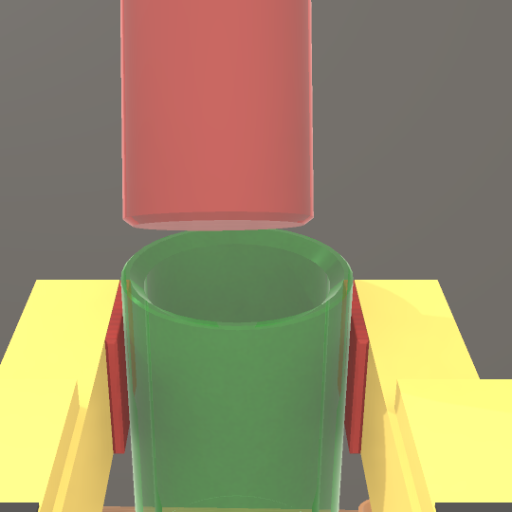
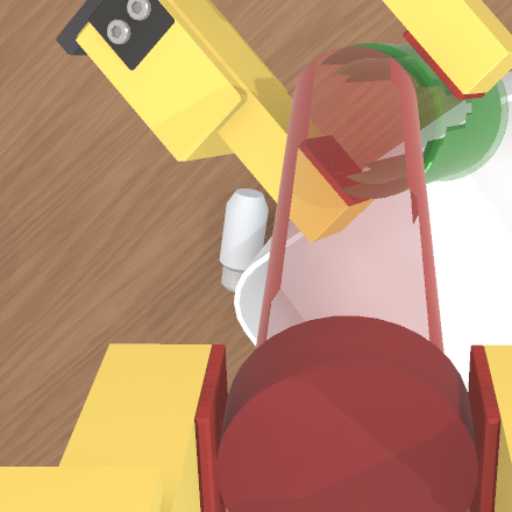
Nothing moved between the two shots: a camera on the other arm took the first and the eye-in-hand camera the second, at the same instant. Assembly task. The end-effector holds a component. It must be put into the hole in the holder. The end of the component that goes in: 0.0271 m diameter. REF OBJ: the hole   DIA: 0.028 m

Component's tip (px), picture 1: (218, 225)
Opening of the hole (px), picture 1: (237, 270)
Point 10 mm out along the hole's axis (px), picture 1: (237, 208)
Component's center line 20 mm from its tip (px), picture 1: (216, 85)
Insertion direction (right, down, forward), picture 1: [0.00, 0.89, 0.45]
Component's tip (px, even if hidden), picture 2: (354, 105)
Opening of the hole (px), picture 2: (368, 122)
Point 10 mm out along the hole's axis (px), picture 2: (353, 124)
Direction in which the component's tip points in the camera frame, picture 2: [0.00, -0.54, 0.84]
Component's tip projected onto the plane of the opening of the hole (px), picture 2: (367, 104)
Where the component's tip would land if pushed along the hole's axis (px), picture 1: (219, 279)
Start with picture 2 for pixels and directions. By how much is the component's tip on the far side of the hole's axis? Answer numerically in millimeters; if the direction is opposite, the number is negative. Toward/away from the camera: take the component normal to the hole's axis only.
-0.4
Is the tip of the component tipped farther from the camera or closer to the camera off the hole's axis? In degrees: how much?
17.0° farther
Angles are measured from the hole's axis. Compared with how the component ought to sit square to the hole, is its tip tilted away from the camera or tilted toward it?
Away from the camera
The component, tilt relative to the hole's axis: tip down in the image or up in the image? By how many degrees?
21.0° up
